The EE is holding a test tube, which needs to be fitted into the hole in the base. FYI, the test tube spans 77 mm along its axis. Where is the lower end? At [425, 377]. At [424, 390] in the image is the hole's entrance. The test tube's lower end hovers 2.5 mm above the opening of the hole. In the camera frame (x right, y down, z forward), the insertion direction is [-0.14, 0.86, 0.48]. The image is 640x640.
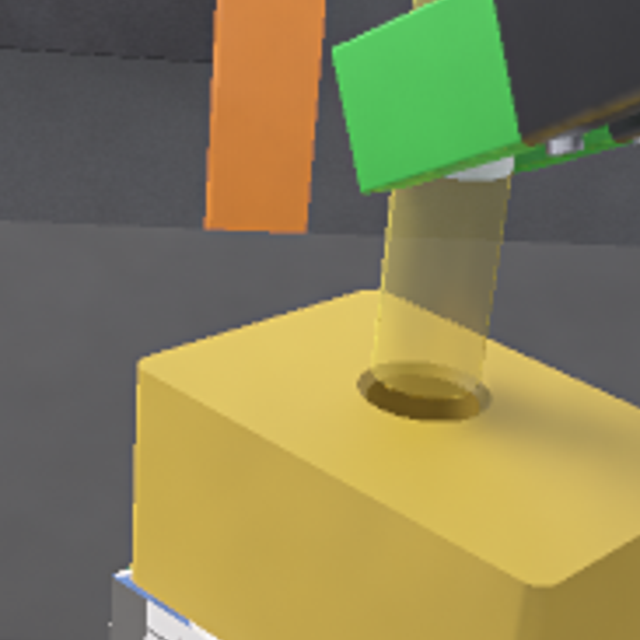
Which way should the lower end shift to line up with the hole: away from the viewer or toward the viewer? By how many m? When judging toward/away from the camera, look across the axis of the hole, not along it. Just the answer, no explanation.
0.000 m
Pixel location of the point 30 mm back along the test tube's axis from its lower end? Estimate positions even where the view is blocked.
[448, 207]
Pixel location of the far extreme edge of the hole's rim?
[427, 366]
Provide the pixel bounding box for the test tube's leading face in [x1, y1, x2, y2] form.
[376, 356, 474, 400]
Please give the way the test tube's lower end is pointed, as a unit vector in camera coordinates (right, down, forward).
[-0.14, 0.86, 0.49]
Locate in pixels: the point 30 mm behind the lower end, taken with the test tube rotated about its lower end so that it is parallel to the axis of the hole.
[448, 207]
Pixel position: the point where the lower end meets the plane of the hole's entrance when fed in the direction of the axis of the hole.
[423, 391]
